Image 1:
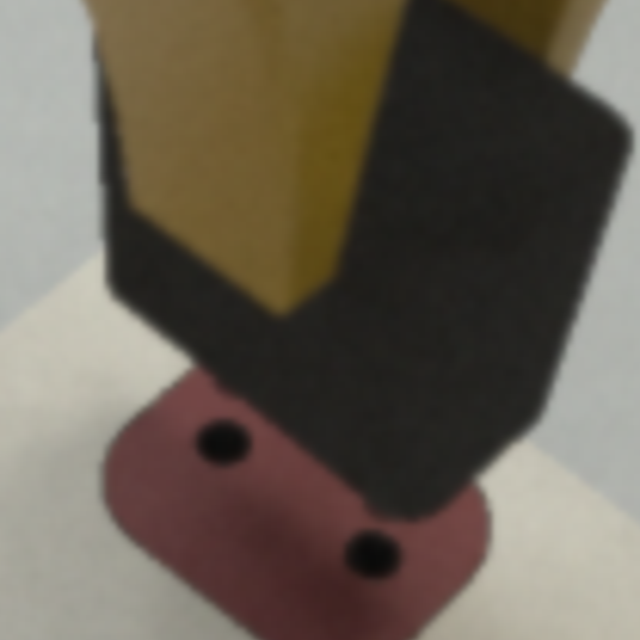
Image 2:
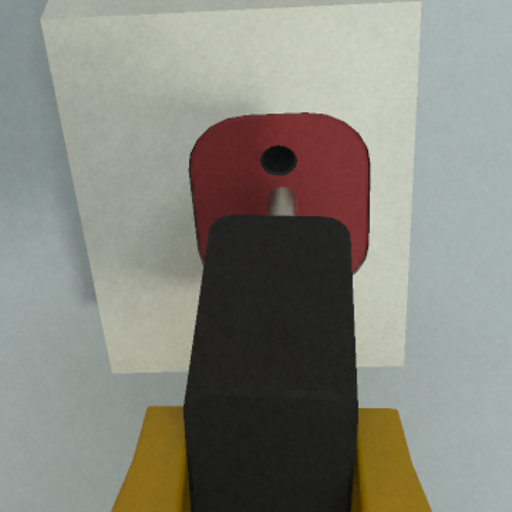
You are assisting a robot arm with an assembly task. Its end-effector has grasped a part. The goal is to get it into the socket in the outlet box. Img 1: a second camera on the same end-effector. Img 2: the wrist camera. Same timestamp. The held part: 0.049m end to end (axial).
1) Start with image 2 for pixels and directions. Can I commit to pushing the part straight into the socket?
No. Turn the part 3° counterclockwise, as seen from its back end. Then slide it straight in.
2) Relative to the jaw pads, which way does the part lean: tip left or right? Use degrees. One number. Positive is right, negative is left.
2
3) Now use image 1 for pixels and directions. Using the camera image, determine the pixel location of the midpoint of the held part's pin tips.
(309, 443)
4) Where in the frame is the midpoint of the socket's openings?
(297, 497)
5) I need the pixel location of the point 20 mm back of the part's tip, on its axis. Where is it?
(326, 309)
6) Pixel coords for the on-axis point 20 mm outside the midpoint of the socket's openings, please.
(317, 372)
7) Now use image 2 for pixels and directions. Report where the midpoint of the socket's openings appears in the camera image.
(281, 208)
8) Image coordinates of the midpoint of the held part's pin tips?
(281, 246)
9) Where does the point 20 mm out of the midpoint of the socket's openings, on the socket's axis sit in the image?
(281, 287)
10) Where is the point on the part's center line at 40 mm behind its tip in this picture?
(272, 442)
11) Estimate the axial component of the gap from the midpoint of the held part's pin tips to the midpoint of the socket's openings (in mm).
9.6 mm
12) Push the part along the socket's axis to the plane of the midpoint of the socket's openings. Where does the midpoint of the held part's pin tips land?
(281, 210)
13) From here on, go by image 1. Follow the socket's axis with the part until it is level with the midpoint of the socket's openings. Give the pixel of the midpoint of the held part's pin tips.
(300, 499)
